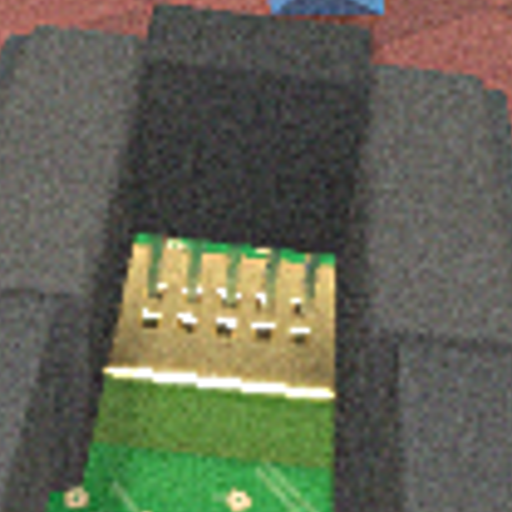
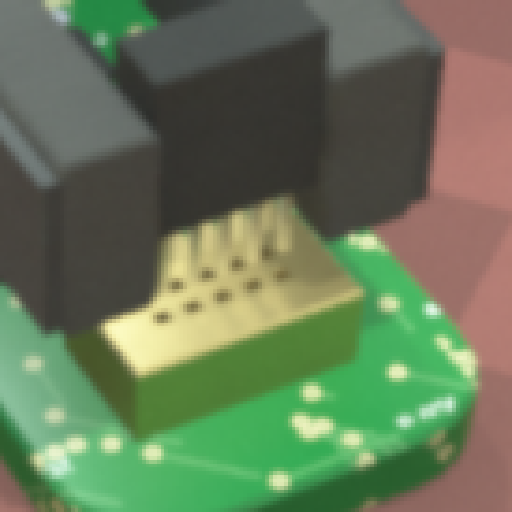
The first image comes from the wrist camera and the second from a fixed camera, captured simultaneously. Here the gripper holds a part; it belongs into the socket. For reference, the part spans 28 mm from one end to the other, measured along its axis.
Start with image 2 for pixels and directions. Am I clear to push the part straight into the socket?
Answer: Yes. It's lined up and straight, so push it straight in.
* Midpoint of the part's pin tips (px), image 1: (231, 286)
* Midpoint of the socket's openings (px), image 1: (227, 314)
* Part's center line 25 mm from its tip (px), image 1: (257, 65)
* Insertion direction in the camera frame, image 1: [-0.11, 0.87, 0.49]
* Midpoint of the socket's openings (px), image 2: (213, 284)
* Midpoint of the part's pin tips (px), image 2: (214, 259)
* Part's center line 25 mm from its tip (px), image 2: (221, 54)
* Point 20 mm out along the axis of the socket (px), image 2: (219, 126)
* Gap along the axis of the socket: 3.4 mm
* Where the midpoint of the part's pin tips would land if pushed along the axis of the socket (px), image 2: (213, 285)
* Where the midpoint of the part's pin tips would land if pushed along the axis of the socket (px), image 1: (227, 313)
